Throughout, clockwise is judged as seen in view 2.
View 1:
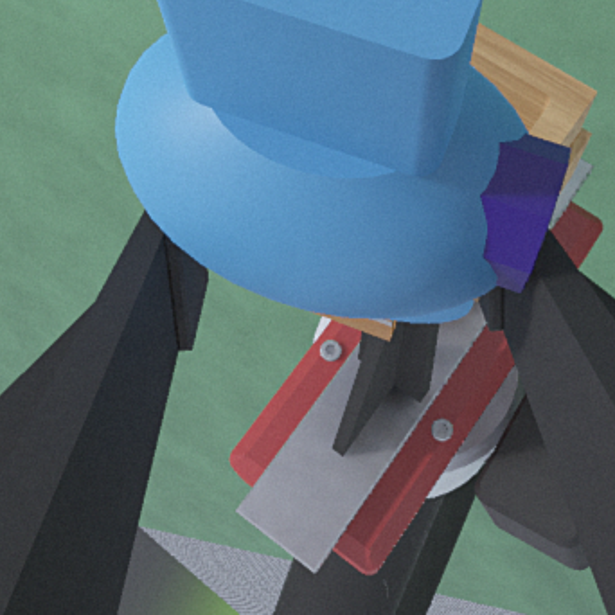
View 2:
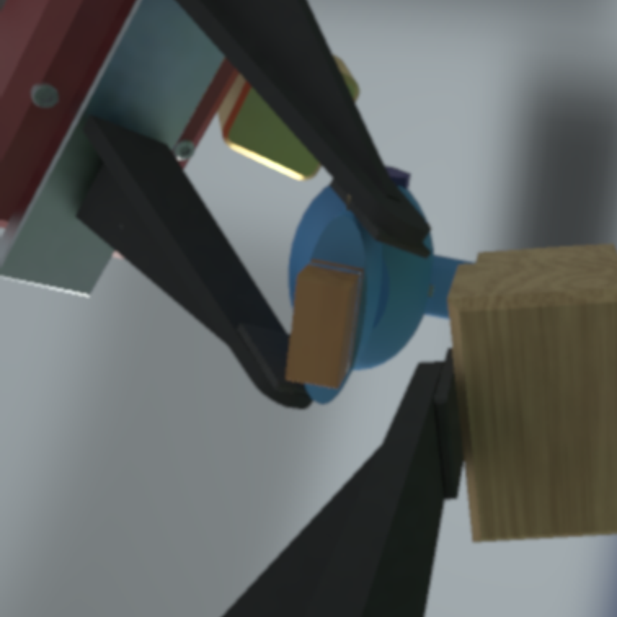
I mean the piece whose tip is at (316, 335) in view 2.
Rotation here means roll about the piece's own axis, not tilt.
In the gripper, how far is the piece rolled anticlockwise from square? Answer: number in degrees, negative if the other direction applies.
25
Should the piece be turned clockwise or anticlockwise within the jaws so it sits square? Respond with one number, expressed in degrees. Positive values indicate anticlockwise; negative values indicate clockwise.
-25
